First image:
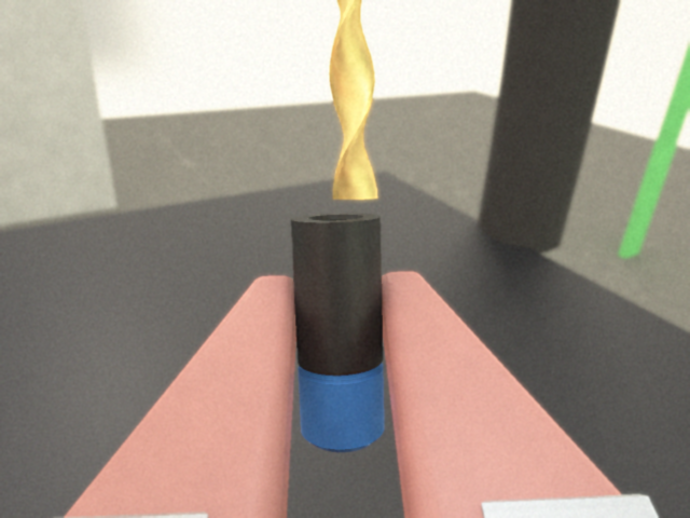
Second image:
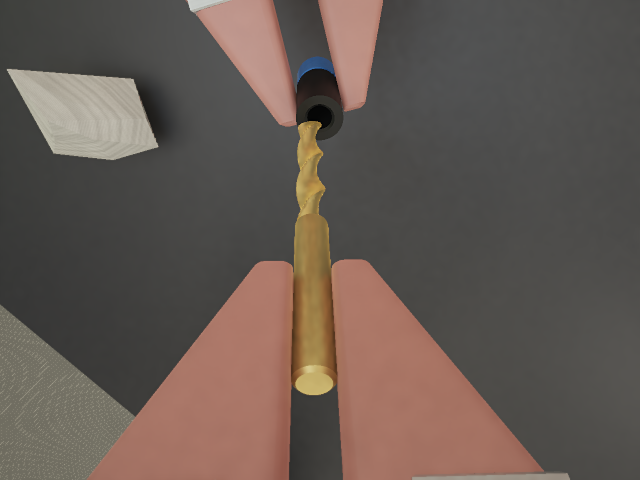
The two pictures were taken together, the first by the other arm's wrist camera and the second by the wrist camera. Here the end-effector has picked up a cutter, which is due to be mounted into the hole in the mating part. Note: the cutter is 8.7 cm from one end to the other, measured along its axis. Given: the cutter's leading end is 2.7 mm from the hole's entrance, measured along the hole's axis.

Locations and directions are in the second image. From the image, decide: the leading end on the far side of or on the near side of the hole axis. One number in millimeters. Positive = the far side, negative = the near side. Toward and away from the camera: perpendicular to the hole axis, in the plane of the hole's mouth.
1.1
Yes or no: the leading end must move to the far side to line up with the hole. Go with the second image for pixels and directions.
No
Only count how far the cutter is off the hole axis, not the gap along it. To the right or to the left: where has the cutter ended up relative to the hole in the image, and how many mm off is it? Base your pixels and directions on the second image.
To the left, 2.9 mm
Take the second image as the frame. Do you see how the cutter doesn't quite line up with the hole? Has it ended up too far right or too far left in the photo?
It's ended up too far left.
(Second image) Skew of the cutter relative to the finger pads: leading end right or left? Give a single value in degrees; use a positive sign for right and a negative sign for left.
0
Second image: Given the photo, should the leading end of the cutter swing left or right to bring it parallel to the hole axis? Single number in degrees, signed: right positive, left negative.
0
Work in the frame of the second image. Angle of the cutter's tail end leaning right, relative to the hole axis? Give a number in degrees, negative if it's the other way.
0
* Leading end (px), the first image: (355, 198)
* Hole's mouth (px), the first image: (335, 217)
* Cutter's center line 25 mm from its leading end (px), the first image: (350, 24)
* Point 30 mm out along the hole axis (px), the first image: (328, 7)
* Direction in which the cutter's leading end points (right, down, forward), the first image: [0.03, 0.98, 0.18]
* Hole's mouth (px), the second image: (319, 118)
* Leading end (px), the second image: (309, 126)
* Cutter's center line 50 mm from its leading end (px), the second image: (311, 231)
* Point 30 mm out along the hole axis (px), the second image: (322, 170)
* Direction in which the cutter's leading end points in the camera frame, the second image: [-0.02, -0.62, 0.79]
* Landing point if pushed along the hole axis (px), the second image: (309, 122)
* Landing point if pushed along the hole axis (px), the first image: (355, 216)
